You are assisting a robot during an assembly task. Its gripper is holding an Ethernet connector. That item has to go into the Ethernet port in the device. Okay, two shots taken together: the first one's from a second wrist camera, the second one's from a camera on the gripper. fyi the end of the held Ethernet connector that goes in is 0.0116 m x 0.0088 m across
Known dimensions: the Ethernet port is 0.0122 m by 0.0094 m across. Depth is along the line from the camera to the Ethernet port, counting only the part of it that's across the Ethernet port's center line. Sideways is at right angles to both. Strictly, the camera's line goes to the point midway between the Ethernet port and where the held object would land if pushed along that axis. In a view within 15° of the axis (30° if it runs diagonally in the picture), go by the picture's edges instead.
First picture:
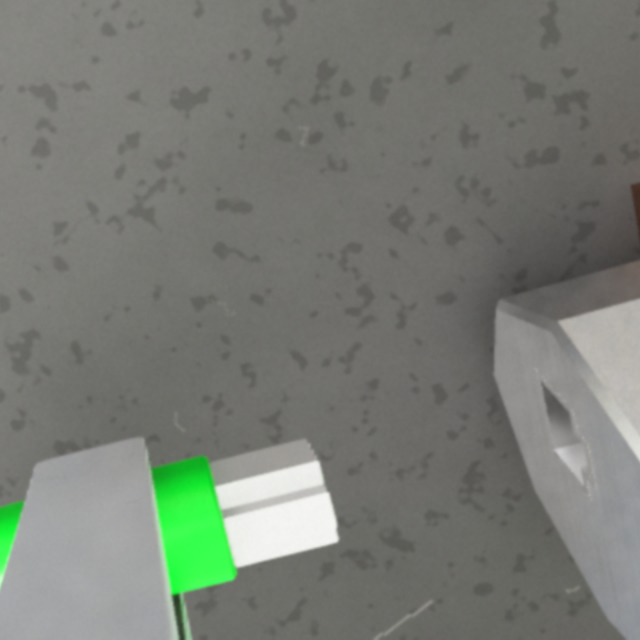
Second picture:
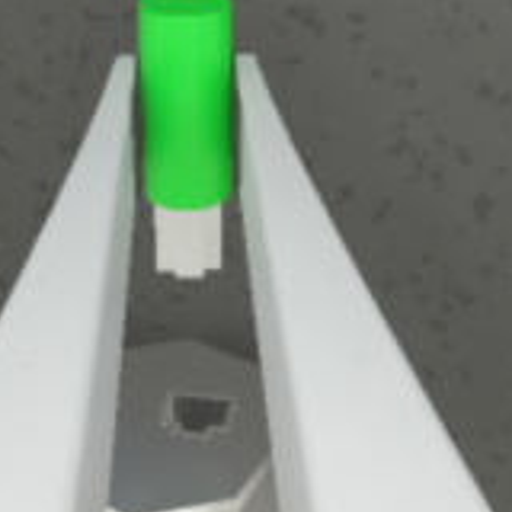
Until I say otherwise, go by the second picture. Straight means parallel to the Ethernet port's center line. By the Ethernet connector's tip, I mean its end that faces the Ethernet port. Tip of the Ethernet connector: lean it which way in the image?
Right
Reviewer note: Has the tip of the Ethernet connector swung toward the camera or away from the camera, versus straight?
The tip has swung 3.0° away from the camera.
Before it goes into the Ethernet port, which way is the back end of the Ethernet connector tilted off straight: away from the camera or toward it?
The back end is tilted 3.0° toward the camera.
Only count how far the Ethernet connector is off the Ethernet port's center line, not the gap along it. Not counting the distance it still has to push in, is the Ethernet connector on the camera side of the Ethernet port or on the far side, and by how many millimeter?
On the far side, 1.3 mm.
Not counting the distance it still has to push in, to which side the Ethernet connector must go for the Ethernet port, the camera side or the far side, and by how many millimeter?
To the camera side, 1.3 mm.
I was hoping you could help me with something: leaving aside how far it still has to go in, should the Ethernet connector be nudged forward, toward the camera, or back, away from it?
forward
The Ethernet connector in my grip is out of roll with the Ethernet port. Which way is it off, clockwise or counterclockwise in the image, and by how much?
Counterclockwise, by 12.6°.
